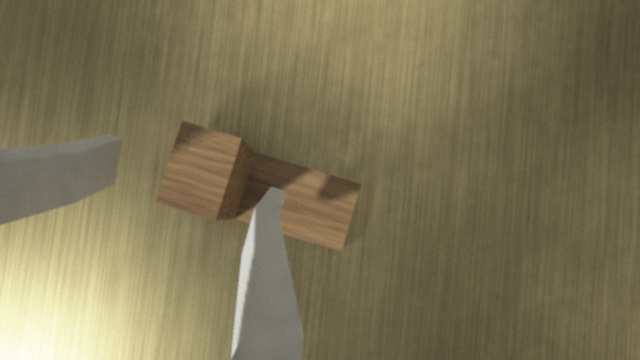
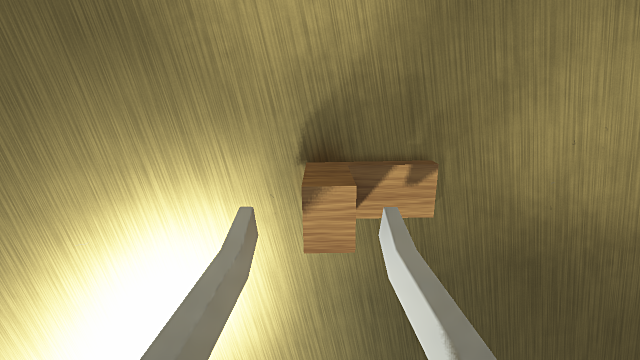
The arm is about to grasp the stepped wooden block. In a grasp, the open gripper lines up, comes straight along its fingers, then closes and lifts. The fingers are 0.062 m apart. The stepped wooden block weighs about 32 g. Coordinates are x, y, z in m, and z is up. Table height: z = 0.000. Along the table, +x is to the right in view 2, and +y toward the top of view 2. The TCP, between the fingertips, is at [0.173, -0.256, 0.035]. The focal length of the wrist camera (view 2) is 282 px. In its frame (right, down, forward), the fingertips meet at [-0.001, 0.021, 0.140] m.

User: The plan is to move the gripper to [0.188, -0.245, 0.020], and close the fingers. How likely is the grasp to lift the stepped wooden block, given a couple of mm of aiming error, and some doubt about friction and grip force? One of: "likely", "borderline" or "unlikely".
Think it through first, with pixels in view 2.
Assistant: Open fingertips: [288, 191] and [403, 192]
Their height above the table: 0.020 m
Way in: clear.
The fingers overlap it by 0.034 m from their tips.
Width at the pads: 0.022 m
Once gripped, the pads press on it head-on.
Weight: about 32 g
Center of mass: [348, 197]
The pads can hold that.
Answer: likely

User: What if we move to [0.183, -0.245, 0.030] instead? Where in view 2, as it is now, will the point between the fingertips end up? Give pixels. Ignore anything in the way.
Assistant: [339, 198]
